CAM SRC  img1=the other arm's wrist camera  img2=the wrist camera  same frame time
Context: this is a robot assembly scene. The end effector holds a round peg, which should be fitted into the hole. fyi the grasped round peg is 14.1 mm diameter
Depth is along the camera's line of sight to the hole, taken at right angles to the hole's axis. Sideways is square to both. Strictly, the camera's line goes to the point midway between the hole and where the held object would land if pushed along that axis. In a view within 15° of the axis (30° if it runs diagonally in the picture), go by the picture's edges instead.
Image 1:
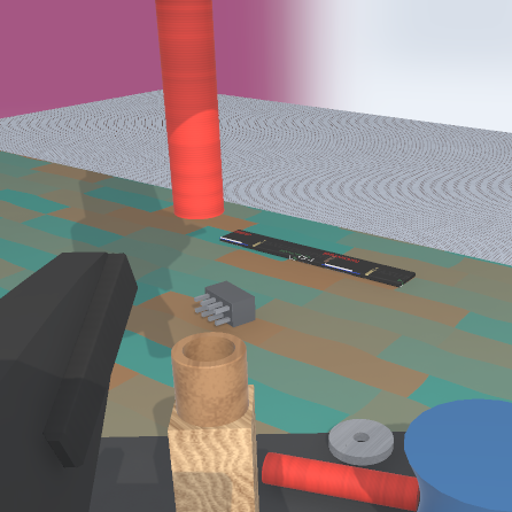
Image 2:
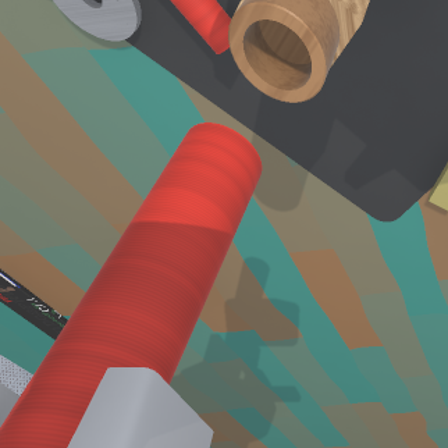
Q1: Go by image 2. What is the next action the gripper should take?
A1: It's lined up and straight, so push it straight in.
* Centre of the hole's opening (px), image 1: (208, 348)
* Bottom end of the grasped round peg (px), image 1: (199, 211)
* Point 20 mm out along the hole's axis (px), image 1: (204, 289)
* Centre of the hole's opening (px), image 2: (278, 56)
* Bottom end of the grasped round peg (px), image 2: (224, 156)
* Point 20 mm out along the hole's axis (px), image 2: (257, 96)
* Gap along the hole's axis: 44.4 mm
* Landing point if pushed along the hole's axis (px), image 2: (277, 56)
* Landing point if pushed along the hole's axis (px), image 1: (209, 348)
